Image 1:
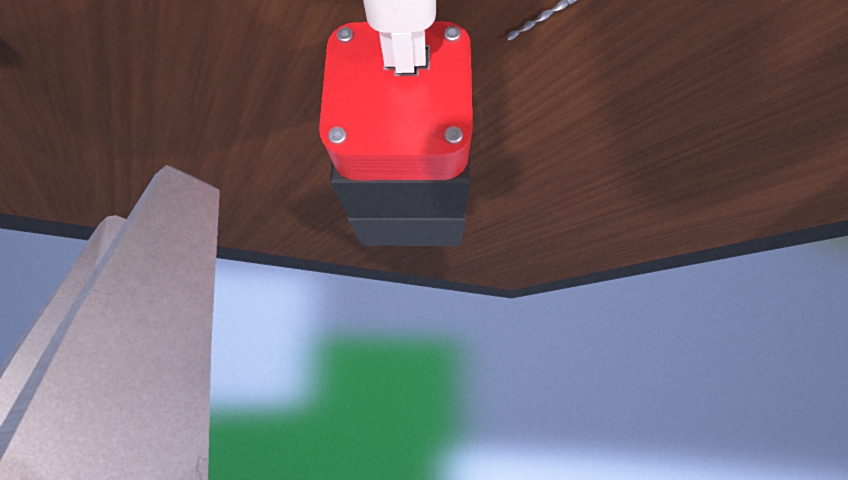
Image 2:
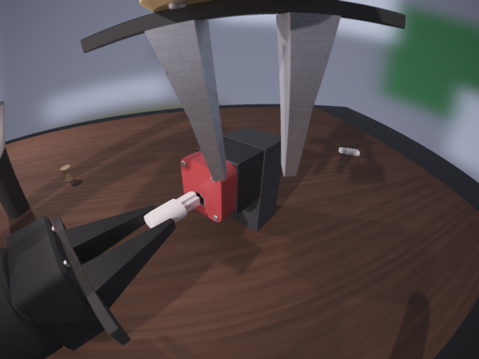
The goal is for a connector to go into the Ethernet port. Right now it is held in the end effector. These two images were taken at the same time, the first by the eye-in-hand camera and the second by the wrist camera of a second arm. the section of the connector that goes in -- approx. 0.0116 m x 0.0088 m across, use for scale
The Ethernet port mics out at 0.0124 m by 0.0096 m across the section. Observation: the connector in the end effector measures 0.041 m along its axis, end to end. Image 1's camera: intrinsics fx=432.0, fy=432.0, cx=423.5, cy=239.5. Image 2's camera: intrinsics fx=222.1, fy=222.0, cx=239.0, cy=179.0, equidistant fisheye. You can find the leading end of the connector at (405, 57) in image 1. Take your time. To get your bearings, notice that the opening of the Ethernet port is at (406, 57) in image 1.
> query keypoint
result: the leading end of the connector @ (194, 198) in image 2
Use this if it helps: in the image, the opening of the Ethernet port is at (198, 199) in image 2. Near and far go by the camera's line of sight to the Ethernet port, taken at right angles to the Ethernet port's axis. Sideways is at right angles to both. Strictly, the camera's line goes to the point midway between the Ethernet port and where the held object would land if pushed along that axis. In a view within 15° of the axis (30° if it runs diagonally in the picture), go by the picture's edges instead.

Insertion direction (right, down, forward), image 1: [0.03, 0.30, 0.95]
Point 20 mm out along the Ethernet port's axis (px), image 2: (179, 211)
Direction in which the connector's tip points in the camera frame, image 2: [0.63, -0.40, 0.67]
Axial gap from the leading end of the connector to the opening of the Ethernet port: 3.9 mm
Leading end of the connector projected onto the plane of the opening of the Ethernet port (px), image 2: (198, 195)
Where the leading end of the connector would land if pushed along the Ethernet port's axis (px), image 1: (406, 66)
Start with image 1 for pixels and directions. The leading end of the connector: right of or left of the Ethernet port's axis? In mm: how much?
Left, 0.5 mm
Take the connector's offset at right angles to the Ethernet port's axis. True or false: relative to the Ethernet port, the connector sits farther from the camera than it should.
False
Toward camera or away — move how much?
3.2 mm away from the camera.
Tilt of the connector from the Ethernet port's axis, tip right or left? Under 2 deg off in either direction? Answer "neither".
neither
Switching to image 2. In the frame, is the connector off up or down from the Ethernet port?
up
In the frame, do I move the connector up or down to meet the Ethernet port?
down
